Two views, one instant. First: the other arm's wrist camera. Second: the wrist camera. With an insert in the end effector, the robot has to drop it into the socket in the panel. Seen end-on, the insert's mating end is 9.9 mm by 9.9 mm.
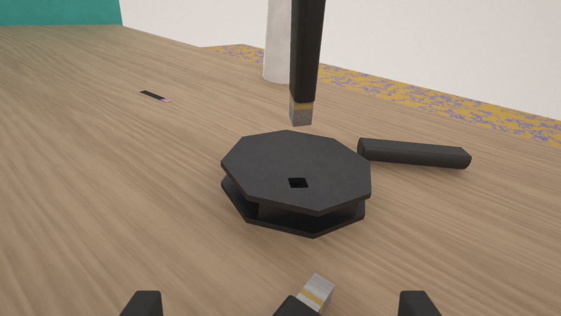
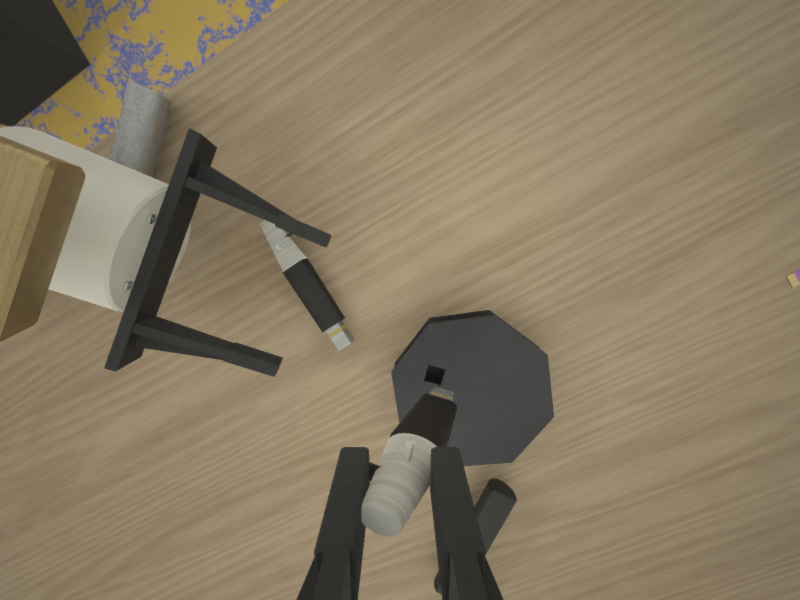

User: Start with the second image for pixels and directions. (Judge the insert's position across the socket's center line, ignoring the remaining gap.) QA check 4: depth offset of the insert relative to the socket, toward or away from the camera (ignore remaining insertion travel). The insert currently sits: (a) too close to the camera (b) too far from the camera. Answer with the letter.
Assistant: a

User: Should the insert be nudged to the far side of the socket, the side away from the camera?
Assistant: Yes

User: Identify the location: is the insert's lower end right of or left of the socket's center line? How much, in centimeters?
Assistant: 0.4 cm right

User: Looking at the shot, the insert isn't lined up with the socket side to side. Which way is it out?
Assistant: Right

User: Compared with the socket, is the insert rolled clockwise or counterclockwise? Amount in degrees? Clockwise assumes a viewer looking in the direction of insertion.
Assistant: 3° counterclockwise

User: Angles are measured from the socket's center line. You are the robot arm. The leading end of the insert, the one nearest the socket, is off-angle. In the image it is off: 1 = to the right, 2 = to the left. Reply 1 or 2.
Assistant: 1

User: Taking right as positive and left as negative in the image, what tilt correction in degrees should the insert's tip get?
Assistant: -9°

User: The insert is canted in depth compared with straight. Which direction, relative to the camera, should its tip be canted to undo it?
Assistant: Toward the camera

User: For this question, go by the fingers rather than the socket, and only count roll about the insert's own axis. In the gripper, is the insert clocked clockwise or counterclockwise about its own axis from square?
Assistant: clockwise

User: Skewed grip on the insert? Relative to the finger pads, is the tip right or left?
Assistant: right
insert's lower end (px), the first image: [299, 120]
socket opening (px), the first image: [298, 182]
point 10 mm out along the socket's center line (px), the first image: [300, 167]
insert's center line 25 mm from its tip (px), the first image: [302, 76]
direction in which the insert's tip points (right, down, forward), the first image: [-0.01, 0.75, 0.66]
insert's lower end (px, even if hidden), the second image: [442, 398]
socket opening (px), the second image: [434, 375]
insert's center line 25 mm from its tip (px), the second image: [434, 414]
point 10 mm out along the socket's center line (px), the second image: [434, 381]
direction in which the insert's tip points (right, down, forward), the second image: [0.26, 0.02, 0.96]
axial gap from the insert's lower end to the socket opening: 3.7 cm
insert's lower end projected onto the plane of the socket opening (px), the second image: [440, 372]
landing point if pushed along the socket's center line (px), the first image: [292, 179]

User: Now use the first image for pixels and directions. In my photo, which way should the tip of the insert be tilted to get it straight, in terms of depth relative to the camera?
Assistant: Toward the camera

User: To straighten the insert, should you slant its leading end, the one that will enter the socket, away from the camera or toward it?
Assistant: toward
